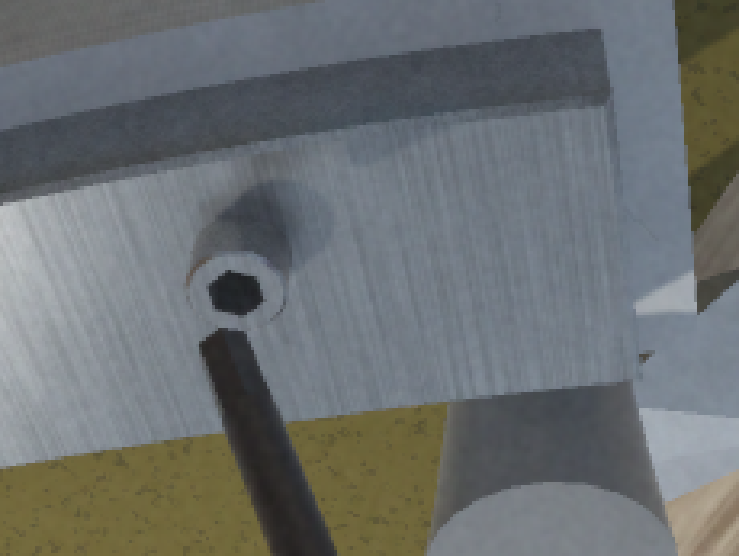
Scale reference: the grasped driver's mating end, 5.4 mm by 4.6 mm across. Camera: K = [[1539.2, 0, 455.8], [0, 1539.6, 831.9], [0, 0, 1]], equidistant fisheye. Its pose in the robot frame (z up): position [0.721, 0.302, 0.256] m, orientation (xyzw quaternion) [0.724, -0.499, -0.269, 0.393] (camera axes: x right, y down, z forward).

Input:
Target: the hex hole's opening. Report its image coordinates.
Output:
(235,293)
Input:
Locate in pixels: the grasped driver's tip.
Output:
(222,345)
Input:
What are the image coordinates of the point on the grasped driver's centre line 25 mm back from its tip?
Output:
(296,534)
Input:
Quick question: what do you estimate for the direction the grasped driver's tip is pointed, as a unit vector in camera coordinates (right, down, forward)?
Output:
[-0.34, -0.83, 0.43]
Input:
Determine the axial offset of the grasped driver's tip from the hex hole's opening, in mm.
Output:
10 mm
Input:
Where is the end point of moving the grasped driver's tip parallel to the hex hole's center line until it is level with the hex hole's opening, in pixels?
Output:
(232,283)
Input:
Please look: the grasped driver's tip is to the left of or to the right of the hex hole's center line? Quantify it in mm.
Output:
0 mm
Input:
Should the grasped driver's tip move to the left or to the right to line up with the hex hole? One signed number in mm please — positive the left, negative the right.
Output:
0
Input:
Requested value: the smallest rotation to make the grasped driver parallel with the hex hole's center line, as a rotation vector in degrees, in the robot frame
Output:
[-21, -2, 0]
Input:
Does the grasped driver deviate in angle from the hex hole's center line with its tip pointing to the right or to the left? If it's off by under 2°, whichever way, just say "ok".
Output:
Left
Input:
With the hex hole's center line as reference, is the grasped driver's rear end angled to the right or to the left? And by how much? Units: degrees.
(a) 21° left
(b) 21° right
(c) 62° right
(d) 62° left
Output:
b
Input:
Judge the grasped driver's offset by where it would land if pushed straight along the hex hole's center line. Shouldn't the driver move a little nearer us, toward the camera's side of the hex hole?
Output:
No
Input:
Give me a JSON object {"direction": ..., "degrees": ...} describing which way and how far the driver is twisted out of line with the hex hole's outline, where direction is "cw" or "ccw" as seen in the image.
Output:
{"direction": "cw", "degrees": 10}
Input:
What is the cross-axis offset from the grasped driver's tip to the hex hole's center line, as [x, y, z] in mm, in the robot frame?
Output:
[-1.2, -0.6, 0.0]
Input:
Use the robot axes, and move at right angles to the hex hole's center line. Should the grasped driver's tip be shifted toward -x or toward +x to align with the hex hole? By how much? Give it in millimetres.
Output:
-x, 1 mm
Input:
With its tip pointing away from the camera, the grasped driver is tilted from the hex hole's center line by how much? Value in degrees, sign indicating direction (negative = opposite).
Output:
-1
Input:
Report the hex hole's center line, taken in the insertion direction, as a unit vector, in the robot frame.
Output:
[0.00, 0.00, -1.00]
